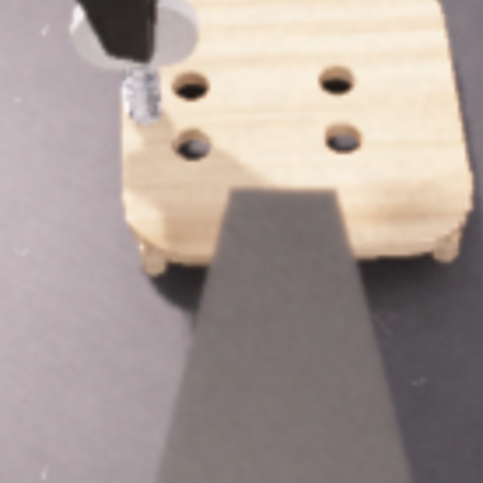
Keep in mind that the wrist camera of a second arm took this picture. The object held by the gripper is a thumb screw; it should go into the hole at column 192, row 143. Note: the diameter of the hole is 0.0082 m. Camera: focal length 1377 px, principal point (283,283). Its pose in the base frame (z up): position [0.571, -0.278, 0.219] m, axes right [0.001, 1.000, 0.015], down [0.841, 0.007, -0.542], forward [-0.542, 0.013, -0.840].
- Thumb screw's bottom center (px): (144,110)
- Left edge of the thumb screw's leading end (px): (126,112)
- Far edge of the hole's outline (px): (191,128)
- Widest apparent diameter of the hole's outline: 39 px
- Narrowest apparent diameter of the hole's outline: 31 px
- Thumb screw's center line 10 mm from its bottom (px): (141,79)
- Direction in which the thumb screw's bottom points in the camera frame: [-0.01, 0.54, 0.84]
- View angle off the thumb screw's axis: 40°
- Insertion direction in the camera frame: [-0.01, 0.54, 0.84]
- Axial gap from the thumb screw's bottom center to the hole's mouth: 0.2 mm
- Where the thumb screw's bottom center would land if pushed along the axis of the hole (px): (144,111)
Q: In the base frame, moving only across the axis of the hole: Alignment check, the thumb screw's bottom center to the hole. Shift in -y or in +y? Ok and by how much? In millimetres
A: +y, 10.5 mm
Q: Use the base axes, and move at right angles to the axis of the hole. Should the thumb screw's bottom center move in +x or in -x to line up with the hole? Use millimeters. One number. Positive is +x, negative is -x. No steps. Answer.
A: 8.5
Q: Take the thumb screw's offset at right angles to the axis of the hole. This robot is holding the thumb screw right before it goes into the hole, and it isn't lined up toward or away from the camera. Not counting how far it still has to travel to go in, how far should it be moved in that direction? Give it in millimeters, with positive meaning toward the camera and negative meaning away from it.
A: +9.6 mm
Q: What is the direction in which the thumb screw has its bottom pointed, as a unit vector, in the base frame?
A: [0.00, 0.00, -1.00]
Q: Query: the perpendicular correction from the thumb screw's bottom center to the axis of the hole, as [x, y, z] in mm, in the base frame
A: [8.5, 10.5, 0.0]
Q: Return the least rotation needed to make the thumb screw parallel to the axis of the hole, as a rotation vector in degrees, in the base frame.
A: [0, 0, 0]
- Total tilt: 0°
